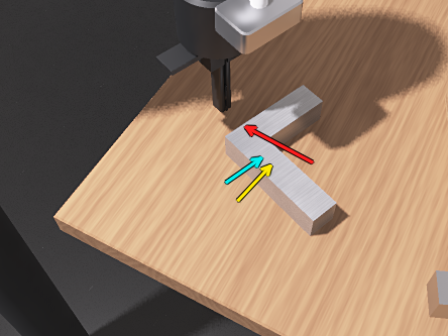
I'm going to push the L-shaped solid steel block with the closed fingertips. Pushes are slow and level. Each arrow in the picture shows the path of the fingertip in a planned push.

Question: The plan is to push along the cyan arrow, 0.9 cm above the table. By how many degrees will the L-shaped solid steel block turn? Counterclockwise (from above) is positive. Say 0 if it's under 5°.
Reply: -6
